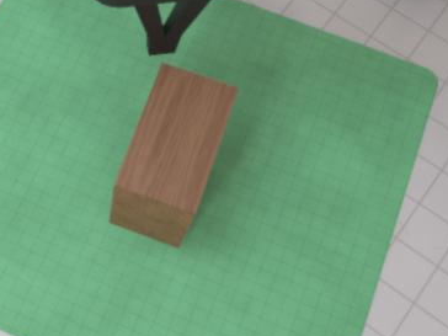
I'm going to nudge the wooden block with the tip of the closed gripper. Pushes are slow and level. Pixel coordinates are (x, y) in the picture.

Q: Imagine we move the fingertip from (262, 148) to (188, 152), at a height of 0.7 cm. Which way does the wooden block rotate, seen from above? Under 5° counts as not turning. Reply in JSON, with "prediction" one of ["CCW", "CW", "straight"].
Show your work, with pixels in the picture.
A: In the picture, it goes mostly left.
The center of mass is at (170, 158). Projected to the push's height, it's at (165, 175).
The push's line passes above the center of mass.
Pushing left, above the center of mass, turns it counterclockwise.
Answer: {"prediction": "CCW"}
